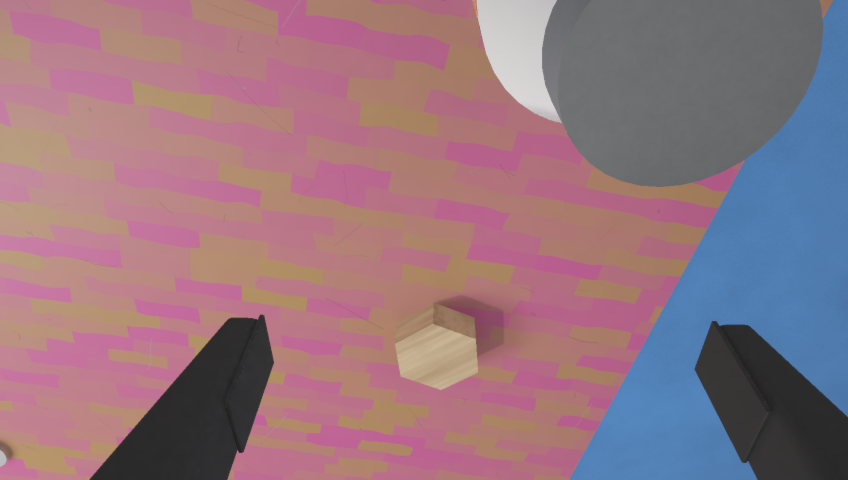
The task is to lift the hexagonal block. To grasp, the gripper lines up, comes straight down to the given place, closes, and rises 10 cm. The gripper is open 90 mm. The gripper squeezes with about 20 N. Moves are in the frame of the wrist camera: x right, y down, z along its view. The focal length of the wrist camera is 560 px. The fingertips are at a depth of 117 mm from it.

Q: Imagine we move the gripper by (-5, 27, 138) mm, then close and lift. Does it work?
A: Yes

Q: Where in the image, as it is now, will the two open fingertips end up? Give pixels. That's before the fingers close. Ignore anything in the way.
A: (341, 343) and (539, 346)

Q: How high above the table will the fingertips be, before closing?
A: 8 mm

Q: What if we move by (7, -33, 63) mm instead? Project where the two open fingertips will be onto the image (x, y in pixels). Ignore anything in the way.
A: (344, 203) and (625, 206)

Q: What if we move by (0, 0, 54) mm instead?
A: (318, 307) and (613, 311)
